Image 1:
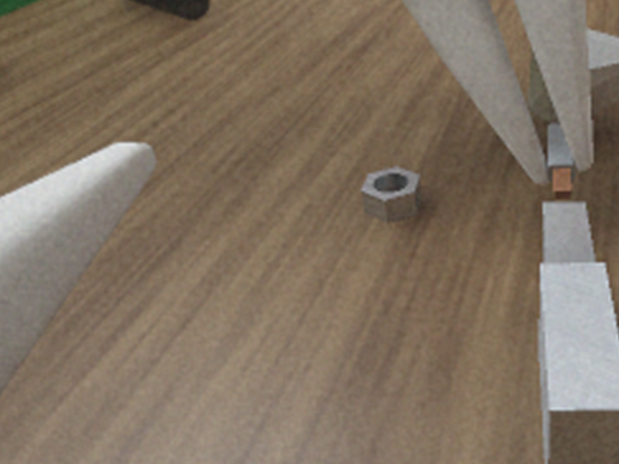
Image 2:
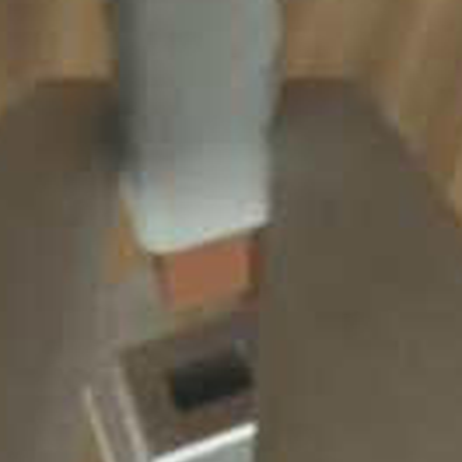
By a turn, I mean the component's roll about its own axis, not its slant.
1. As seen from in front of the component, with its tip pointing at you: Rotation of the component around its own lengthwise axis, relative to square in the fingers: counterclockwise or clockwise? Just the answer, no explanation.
Clockwise
